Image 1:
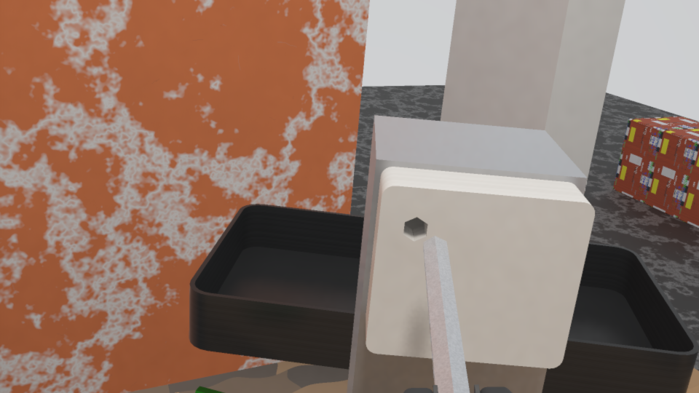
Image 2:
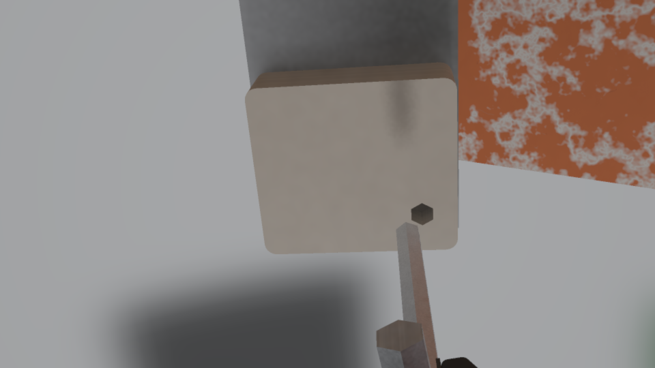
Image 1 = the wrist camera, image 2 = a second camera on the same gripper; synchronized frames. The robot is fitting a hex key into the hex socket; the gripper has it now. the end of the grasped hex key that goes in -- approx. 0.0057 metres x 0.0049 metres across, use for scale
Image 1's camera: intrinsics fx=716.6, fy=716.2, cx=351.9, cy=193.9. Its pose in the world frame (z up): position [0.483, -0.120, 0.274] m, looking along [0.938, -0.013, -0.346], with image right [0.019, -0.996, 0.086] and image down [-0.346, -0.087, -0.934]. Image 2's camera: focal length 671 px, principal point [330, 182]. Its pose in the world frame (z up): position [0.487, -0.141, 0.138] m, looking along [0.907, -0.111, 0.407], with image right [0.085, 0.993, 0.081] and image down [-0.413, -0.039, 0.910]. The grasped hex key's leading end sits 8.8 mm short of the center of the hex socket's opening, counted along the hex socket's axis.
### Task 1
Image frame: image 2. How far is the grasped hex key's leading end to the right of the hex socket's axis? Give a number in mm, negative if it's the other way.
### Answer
-3.6
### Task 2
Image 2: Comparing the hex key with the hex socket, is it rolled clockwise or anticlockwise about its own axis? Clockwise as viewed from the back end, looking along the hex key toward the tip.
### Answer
anticlockwise
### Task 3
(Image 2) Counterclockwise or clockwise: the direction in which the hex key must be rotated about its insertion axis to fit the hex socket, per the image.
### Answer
clockwise
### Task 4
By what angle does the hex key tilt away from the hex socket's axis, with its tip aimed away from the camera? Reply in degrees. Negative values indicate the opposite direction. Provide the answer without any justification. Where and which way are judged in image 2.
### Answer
2
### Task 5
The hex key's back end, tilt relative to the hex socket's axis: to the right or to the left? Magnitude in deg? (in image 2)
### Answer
right, 2 deg
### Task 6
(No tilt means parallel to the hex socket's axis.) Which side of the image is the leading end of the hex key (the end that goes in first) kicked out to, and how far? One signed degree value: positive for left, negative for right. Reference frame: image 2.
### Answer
2°
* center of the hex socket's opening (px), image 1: [415, 229]
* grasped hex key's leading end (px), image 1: [435, 247]
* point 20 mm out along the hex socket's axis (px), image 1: [421, 268]
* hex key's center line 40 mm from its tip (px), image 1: [447, 357]
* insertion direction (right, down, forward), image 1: [0.02, -0.35, 0.94]
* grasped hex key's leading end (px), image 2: [407, 232]
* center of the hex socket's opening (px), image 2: [422, 214]
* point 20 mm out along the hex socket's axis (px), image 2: [425, 257]
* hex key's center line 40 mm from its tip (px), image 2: [419, 336]
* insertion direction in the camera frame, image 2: [0.08, -0.41, 0.91]
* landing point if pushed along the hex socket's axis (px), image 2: [407, 214]
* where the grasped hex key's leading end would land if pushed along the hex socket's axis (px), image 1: [431, 230]
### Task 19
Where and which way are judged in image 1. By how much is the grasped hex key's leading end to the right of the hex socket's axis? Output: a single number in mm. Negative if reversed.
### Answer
3.4
